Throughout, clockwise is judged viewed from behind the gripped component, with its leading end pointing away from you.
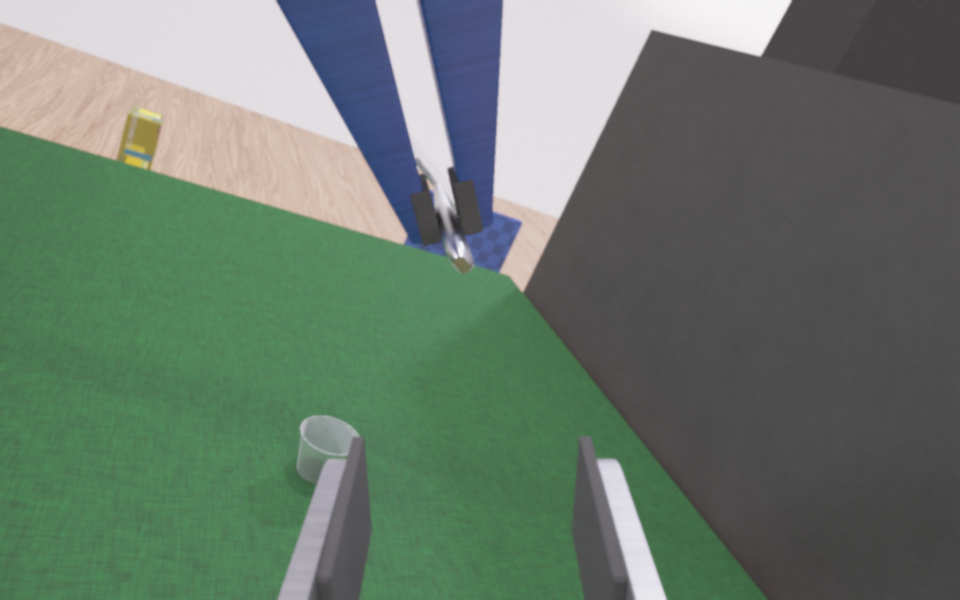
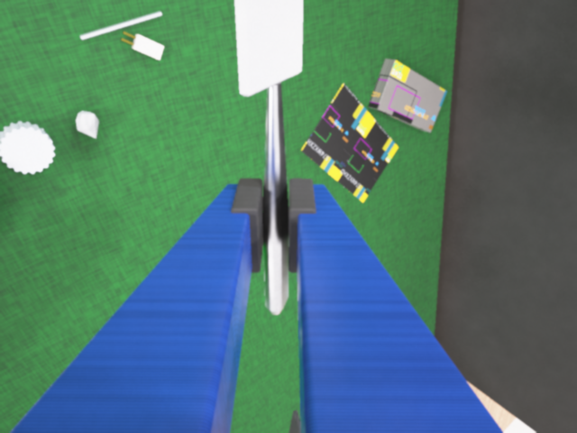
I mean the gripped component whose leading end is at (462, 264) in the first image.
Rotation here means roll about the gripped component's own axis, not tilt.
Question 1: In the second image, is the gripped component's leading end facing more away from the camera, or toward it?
away
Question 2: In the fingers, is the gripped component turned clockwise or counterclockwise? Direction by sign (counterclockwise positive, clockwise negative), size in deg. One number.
-24
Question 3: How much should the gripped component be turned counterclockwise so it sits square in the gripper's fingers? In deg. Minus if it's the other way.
24
